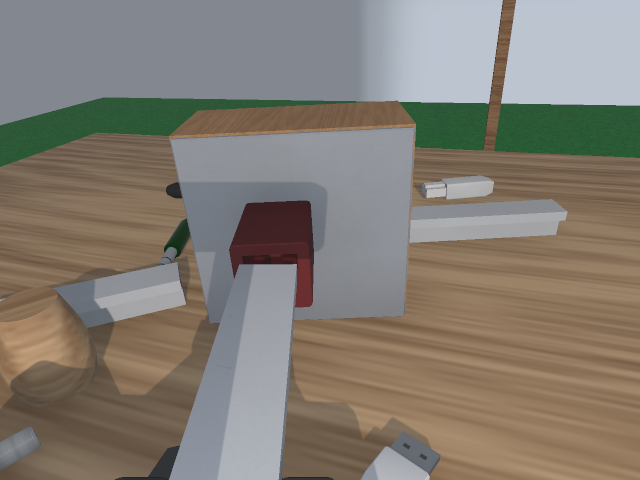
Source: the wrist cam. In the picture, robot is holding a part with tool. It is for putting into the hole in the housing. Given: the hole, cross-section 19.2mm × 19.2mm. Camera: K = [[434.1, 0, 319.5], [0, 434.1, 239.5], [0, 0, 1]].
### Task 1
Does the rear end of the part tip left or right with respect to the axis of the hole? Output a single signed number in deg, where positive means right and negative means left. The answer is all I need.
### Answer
0

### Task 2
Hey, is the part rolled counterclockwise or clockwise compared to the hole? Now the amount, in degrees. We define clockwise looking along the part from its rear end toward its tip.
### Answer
Clockwise, 3°

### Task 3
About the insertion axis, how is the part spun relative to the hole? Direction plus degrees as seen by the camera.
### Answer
CW 3°

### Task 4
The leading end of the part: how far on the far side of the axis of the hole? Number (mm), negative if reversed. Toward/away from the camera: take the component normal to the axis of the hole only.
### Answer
-1.4

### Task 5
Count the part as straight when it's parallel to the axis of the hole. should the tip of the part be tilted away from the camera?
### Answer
no

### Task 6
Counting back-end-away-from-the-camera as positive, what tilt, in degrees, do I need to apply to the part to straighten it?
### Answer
3 degrees

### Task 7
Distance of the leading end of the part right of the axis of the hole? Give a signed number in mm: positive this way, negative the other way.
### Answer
-0.3

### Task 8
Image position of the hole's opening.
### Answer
[272, 278]

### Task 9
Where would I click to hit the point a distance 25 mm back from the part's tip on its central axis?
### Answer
[260, 336]

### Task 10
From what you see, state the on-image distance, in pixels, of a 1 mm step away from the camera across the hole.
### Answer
2.3

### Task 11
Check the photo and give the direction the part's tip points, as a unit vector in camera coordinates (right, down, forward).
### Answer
[-0.01, -0.44, 0.90]

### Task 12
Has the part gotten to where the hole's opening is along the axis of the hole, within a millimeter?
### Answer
No

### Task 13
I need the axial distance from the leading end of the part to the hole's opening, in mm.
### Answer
8.7 mm

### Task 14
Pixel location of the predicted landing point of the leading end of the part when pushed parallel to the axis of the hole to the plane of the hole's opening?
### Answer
[272, 274]

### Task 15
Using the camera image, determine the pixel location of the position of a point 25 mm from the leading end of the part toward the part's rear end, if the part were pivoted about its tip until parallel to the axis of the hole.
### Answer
[260, 338]
